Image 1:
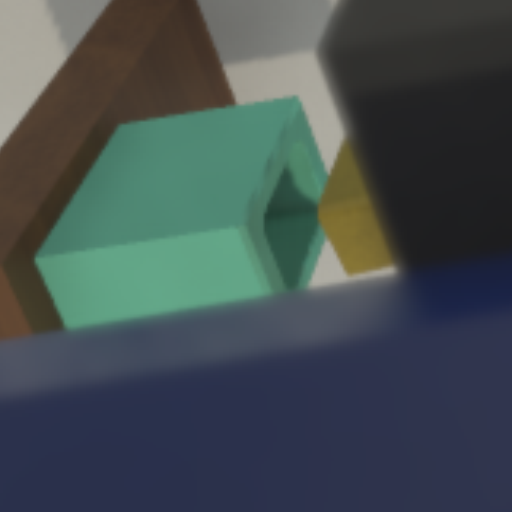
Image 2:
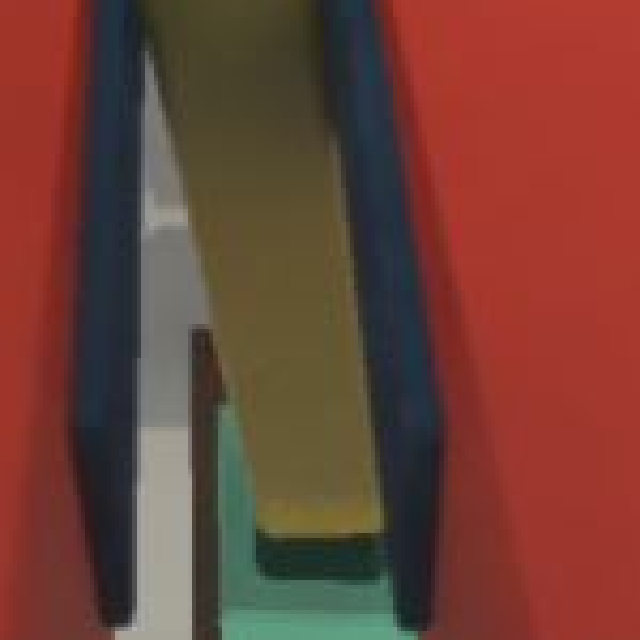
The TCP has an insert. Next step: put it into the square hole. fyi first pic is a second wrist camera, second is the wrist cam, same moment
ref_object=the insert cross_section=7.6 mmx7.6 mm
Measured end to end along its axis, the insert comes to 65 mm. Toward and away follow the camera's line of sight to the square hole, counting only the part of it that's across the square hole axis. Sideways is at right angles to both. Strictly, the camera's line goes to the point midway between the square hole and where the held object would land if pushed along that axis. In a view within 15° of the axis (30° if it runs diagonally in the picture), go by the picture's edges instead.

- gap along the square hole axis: 0.005 m
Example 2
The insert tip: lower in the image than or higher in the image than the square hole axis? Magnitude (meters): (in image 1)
0.000 m
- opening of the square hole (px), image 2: (318, 505)
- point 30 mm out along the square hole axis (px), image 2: (316, 207)
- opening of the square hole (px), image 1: (295, 213)
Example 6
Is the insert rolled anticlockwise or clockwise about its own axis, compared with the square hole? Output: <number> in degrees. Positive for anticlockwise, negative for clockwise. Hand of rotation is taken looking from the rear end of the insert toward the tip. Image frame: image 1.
+1
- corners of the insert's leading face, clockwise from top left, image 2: (249, 401), (373, 396), (389, 533), (256, 537)
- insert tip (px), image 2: (316, 464)
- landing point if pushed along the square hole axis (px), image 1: (296, 211)
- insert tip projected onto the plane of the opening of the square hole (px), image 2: (316, 502)
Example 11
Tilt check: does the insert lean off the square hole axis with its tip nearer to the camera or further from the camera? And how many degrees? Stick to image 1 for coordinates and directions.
4° further
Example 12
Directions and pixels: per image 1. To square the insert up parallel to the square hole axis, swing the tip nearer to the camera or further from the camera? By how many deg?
4° nearer
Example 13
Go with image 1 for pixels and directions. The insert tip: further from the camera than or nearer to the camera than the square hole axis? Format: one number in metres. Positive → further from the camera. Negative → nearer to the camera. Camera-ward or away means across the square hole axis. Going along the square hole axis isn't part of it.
0.000
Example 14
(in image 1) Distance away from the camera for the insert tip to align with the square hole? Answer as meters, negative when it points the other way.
0.000
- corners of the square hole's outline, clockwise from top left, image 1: (299, 134), (326, 206), (291, 298), (261, 221)
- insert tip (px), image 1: (348, 203)
